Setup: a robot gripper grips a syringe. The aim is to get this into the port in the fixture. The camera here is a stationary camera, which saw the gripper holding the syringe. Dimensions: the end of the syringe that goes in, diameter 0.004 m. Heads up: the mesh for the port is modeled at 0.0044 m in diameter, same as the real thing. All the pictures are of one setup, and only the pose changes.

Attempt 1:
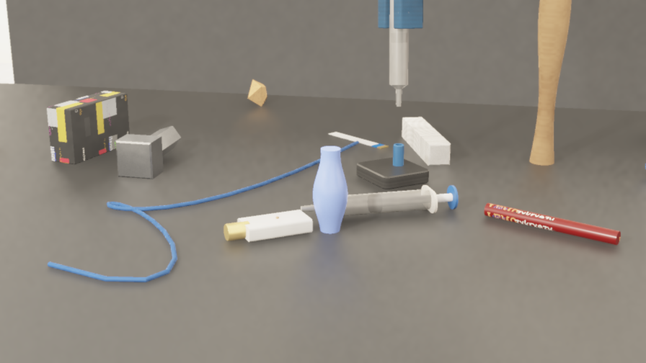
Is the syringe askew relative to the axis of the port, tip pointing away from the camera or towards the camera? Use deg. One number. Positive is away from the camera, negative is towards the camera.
-6.0

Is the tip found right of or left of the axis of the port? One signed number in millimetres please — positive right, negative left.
-0.9

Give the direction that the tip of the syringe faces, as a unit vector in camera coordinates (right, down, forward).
[0.01, 0.98, 0.20]

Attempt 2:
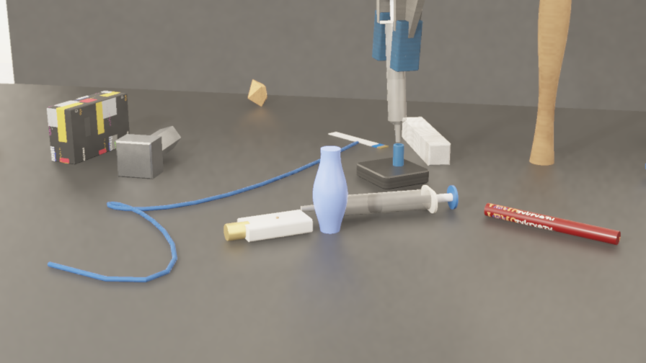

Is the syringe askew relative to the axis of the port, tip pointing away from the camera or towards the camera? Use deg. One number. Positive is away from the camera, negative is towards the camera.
-6.6

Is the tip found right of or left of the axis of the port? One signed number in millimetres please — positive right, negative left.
-0.6

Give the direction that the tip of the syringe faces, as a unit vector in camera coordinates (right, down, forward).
[0.05, 0.98, 0.18]

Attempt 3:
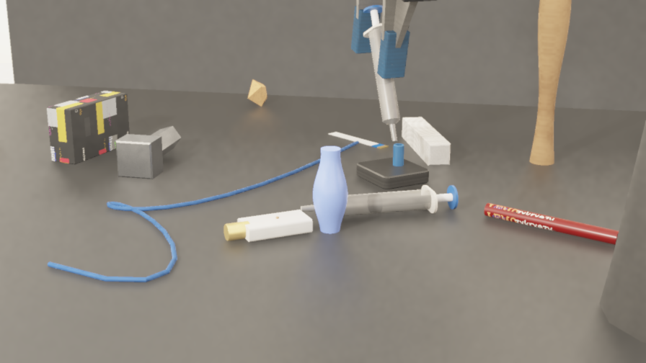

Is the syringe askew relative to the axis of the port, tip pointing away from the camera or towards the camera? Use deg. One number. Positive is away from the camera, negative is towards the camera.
-26.0

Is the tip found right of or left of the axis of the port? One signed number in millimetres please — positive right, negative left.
-2.8

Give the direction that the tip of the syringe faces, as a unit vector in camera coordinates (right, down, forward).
[0.14, 0.98, -0.16]
